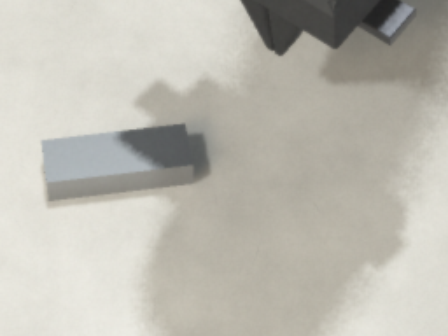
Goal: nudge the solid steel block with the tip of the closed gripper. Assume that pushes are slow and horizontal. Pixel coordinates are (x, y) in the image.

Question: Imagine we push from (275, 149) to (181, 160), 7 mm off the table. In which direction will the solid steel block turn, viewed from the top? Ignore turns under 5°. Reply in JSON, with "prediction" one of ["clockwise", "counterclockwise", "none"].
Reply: {"prediction": "none"}
